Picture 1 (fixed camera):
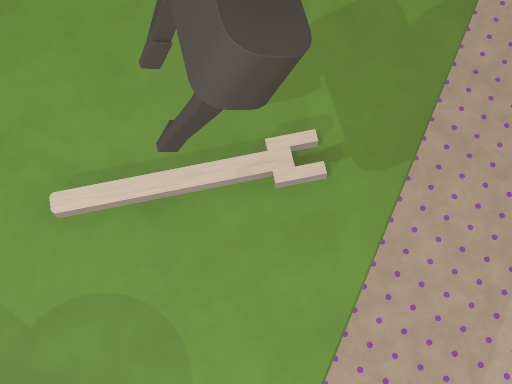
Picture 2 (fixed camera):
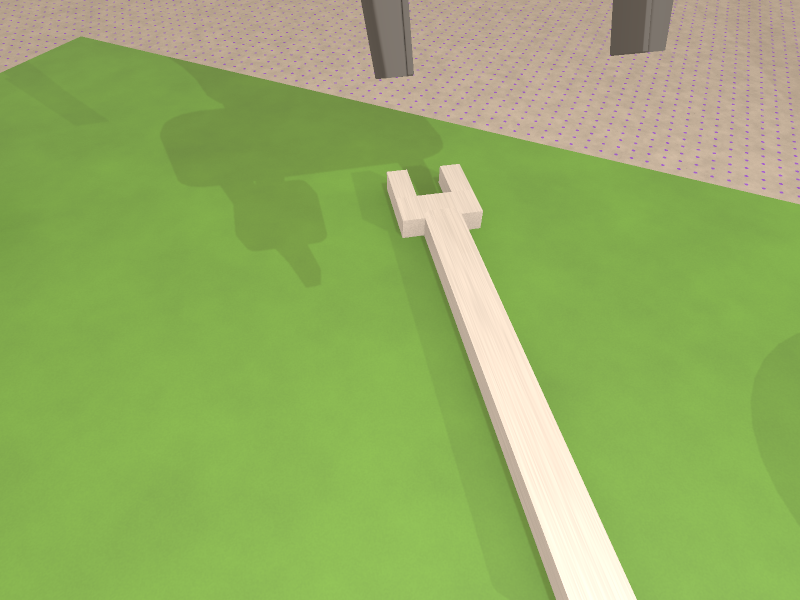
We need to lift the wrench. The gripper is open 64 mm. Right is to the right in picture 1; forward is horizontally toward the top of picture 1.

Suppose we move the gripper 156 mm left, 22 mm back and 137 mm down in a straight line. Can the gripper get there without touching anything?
No.
